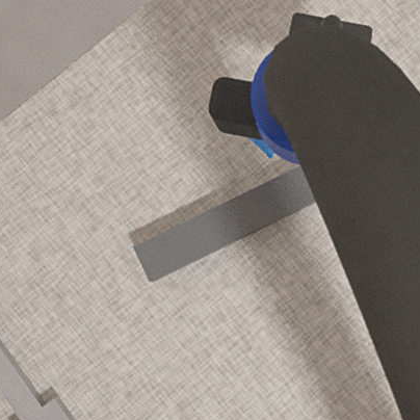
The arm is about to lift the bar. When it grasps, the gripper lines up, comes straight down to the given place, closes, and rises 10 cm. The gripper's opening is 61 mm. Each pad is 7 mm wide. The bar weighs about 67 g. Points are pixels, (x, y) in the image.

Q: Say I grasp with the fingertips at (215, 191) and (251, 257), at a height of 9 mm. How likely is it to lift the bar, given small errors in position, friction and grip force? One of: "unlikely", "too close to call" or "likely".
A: likely
